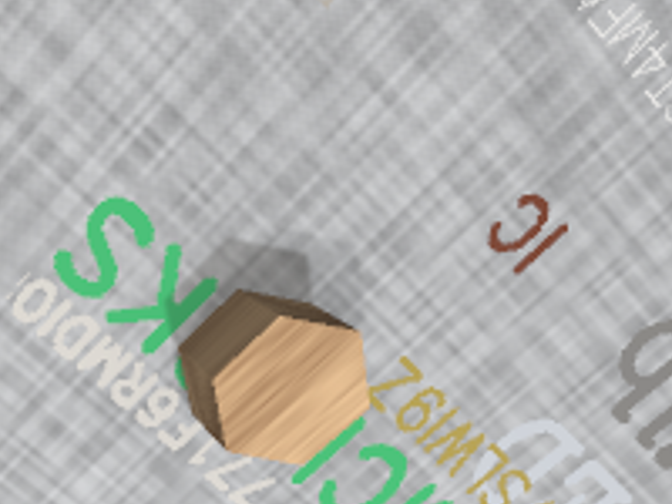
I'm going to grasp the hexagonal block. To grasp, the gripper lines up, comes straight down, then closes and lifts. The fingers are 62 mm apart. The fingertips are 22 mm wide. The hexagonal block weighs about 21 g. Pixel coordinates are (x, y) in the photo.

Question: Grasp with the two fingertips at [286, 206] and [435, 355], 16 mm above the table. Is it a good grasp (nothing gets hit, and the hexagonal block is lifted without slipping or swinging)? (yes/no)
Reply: no
